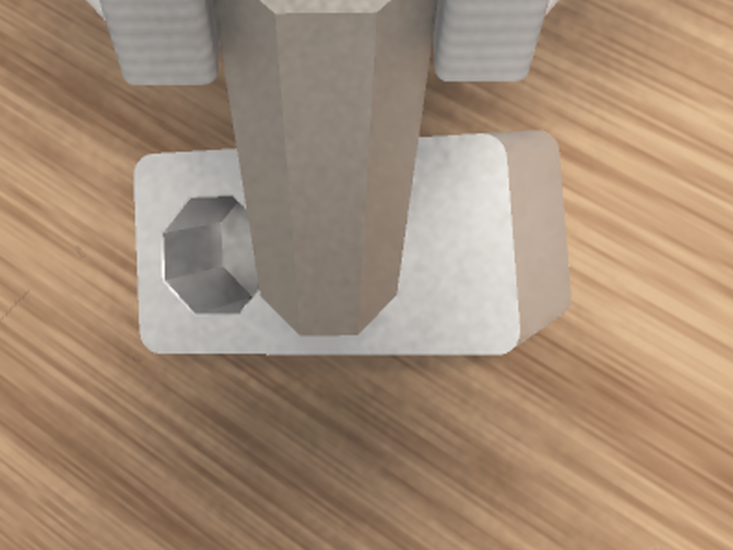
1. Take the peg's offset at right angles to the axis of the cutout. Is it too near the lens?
Yes

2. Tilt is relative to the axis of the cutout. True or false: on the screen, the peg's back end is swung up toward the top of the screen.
True

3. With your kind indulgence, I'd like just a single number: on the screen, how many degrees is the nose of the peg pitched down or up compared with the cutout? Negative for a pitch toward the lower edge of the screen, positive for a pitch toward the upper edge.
-19°

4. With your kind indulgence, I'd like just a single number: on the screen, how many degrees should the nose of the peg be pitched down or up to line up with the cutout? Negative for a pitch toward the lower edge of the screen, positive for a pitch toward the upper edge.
+19°

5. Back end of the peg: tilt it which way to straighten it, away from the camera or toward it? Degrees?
Away from the camera, 28°
